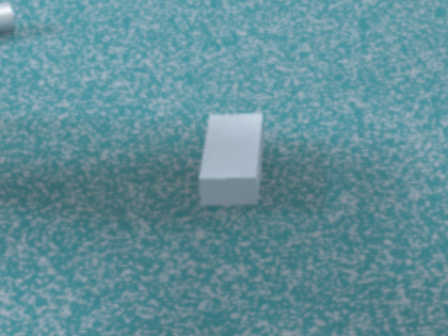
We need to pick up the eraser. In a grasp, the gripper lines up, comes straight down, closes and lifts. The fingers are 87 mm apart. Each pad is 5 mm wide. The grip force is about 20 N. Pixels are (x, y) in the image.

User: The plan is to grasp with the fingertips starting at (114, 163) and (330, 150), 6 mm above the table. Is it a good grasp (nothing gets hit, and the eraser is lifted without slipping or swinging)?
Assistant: Yes.
